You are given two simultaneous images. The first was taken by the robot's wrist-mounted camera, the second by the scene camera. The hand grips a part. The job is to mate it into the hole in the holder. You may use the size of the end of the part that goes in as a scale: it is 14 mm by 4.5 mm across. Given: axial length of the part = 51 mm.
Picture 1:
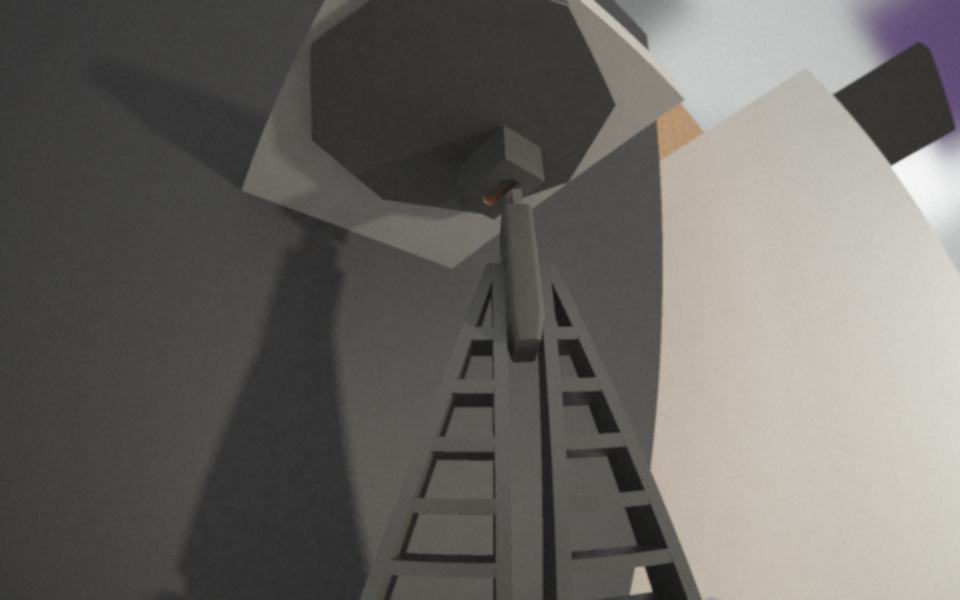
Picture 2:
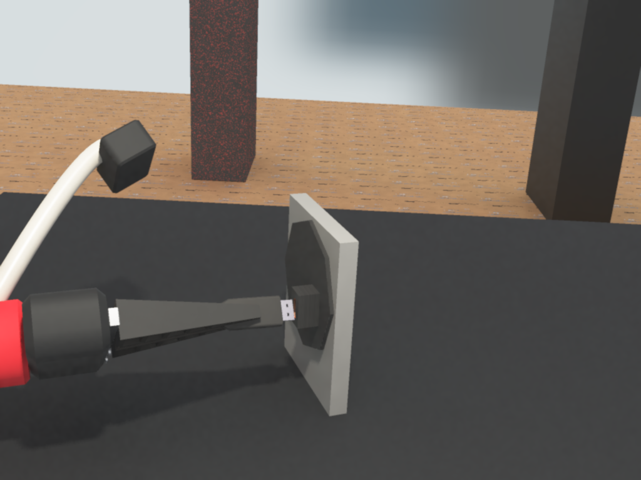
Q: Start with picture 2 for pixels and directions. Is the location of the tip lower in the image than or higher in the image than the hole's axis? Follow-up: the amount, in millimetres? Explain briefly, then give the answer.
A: Tip at (292, 310), hole at (294, 307)
Gap along the axis ≈ 3.0 mm
Pushed straight in, it lands at (296, 309)
Its miss has a component of 2.4 px down in the image
Scale that way ≈ 1.44 px/mm
Offset = 2.4 / 1.44 = 1.7 mm
Final answer: lower, 1.7 mm
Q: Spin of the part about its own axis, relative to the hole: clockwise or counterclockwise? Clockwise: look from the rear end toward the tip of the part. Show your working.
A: Across its tip, its midline runs from (291, 300) to (293, 320)
Matched to the hole, that would run from (293, 301) to (291, 319)
So it's rolled about 37° counterclockwise
Final answer: counterclockwise
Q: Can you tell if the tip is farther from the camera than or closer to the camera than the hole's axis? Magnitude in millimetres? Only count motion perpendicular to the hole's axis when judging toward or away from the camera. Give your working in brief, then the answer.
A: Picture 2: tip at (292, 310), hole at (294, 307)
Picture 1: tip at (512, 203), hole at (499, 191)
Let g be the gap along the axis, d the offset away from picture 2's camera, and s the offset downward in picture 2
s ≈ 1.6 mm
In picture 2 it looks 1.5 mm out along the axis: 0.95 g + 0.3 d = 1.5
In picture 1 it looks 4.1 mm across the axis (right is positive): -0.98 d - 0.22 s = 4.1
Solving: g = 3.0 mm, d = -4.5 mm
Final answer: closer, 4.5 mm
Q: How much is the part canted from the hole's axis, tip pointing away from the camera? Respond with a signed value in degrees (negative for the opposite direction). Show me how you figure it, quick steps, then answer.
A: If it were straight, the part would be seen about 73° from end-on
It's seen about 72° from end-on
Its rear end leans 73 - 72 = 1° closer to the camera, so its tip points farther from the camera
Final answer: 1
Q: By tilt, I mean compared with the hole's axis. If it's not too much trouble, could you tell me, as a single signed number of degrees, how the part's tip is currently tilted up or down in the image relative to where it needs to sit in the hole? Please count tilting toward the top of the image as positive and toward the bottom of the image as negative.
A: -3°
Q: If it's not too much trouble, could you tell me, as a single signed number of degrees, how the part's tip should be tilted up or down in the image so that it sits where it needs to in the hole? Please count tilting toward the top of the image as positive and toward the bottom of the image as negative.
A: +3°
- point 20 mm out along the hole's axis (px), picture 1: (500, 242)
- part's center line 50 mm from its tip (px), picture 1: (525, 348)
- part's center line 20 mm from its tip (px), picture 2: (264, 312)
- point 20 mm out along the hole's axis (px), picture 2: (266, 310)
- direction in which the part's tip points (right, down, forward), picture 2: [0.93, -0.04, 0.35]
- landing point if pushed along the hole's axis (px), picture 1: (512, 196)
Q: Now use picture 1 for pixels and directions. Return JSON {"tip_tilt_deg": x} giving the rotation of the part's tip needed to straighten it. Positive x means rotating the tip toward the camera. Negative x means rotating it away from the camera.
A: {"tip_tilt_deg": 2}
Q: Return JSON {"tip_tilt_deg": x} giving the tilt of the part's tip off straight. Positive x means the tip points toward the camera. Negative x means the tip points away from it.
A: {"tip_tilt_deg": -2}
